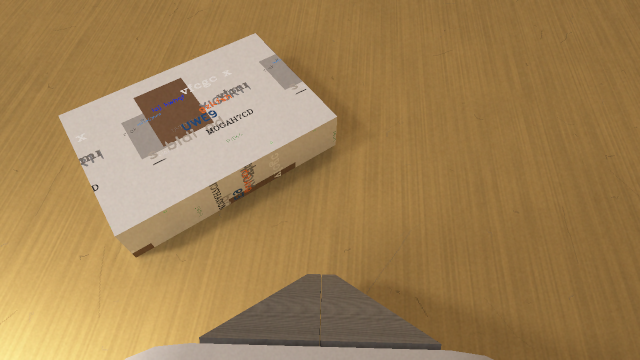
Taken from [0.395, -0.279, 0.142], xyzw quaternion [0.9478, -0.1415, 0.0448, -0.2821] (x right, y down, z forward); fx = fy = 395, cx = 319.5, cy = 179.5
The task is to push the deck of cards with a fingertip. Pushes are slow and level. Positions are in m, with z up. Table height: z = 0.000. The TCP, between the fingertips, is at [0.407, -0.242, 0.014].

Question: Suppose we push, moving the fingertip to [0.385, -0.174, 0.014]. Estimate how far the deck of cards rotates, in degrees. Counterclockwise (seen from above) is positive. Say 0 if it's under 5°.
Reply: 0
